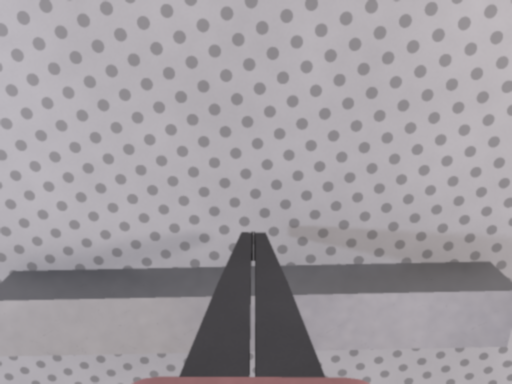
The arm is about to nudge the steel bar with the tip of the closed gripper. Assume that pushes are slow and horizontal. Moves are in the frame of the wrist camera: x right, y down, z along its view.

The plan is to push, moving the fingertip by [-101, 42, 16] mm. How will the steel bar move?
It slides, and turns counterclockwise by about 10° (seen from above).
